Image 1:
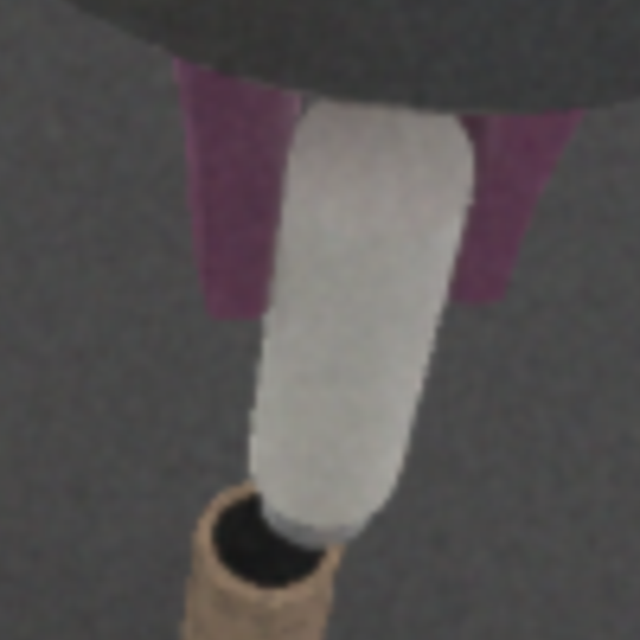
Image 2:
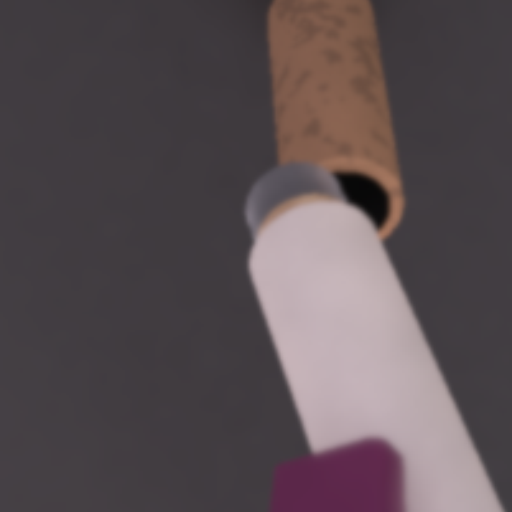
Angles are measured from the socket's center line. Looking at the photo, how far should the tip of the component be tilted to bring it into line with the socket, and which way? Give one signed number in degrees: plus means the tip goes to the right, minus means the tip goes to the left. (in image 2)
12°

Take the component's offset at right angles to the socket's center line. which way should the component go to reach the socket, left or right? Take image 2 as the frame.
right

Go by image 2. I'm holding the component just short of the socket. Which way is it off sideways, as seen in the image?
Left.

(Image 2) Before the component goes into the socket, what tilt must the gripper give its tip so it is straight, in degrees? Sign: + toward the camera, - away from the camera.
+2°

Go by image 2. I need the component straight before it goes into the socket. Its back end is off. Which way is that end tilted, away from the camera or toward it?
Toward the camera.

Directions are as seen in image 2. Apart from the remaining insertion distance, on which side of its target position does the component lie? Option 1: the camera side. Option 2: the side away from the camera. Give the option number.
1

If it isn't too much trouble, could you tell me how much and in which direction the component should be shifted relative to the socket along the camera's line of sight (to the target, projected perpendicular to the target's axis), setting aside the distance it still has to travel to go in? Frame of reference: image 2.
3 mm away from the camera
